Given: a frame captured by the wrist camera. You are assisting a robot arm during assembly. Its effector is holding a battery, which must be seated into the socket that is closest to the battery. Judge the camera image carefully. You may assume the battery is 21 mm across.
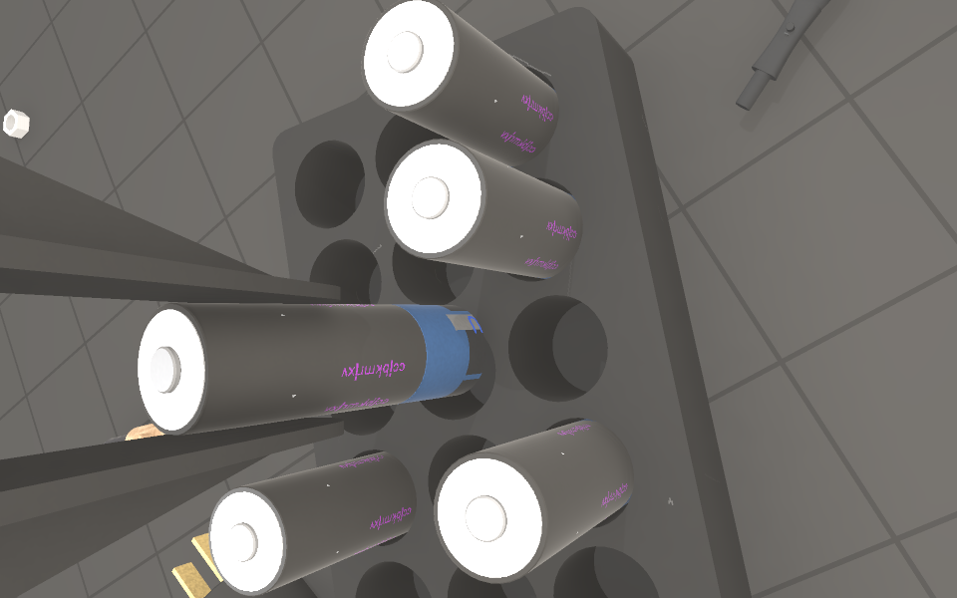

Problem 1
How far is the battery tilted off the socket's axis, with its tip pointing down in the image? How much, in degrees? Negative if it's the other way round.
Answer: -1
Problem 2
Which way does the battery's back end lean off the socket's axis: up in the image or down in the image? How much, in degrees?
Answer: 1° down
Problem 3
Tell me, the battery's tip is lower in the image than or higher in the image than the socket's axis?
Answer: Higher
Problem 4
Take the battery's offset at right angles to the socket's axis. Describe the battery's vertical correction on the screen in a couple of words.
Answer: Move it down
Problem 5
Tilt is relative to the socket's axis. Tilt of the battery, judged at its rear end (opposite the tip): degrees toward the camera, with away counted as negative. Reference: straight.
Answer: -9°
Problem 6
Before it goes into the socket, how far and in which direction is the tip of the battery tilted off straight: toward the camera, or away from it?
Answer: 9° toward the camera
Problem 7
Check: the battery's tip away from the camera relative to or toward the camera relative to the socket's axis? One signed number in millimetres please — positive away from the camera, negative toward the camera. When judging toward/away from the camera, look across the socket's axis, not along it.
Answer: -1.5
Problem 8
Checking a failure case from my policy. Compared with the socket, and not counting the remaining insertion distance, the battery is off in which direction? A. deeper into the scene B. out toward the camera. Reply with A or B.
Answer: B
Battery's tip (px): (450, 350)
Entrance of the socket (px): (451, 369)
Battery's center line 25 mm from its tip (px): (374, 355)
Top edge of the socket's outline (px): (448, 320)
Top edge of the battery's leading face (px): (447, 305)
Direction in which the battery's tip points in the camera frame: [0.60, 0.02, 0.80]
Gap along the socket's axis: 2.4 mm
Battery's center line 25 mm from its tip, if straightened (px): (389, 352)
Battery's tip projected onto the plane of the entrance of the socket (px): (455, 349)
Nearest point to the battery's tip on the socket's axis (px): (446, 370)
